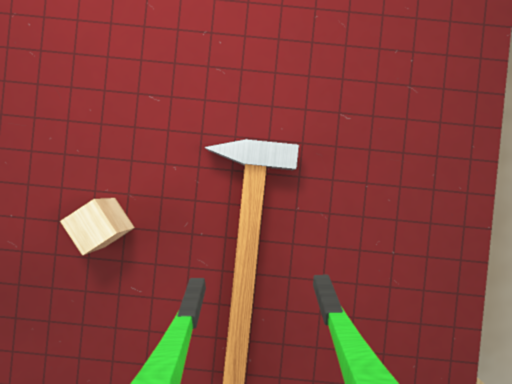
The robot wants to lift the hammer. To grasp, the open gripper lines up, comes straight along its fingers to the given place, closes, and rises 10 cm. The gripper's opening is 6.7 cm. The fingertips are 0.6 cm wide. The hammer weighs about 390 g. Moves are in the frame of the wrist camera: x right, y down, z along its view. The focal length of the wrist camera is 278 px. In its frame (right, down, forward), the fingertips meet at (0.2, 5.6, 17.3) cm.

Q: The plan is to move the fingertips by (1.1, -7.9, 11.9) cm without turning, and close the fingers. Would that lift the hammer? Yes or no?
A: Yes
